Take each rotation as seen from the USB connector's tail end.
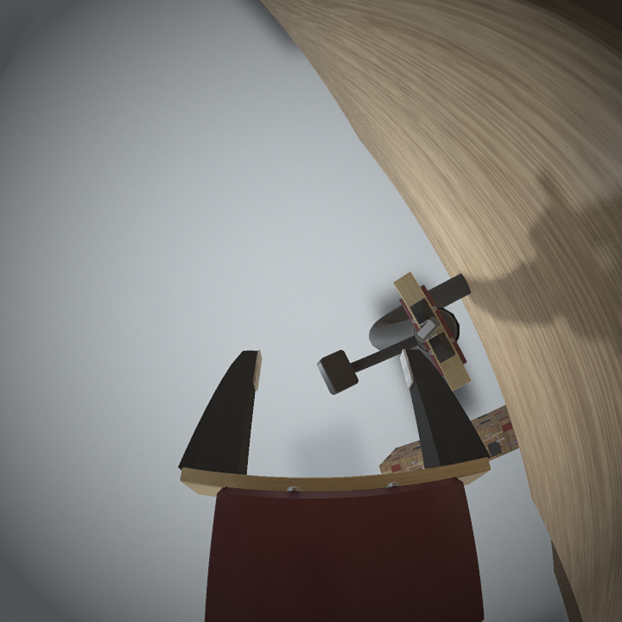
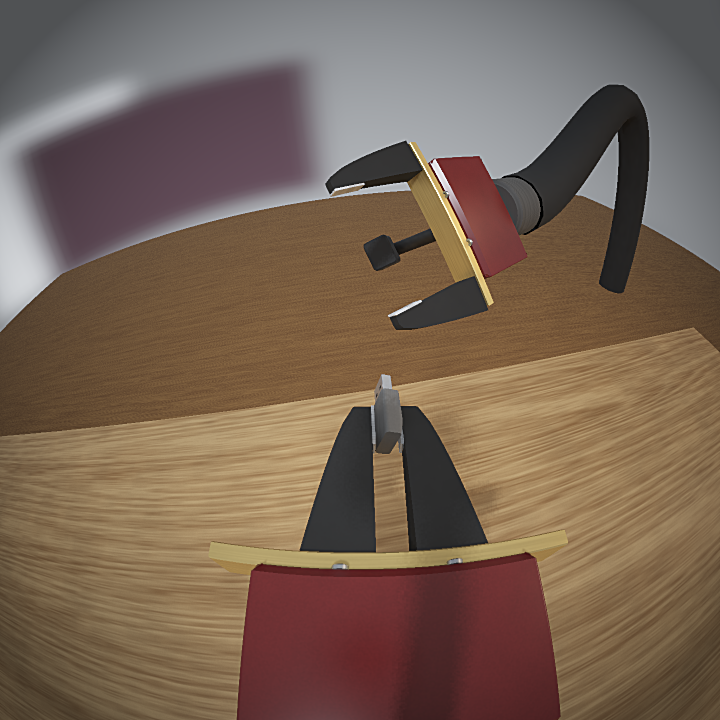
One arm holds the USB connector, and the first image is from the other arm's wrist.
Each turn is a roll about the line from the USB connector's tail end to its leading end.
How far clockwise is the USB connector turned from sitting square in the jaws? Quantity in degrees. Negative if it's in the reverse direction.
15
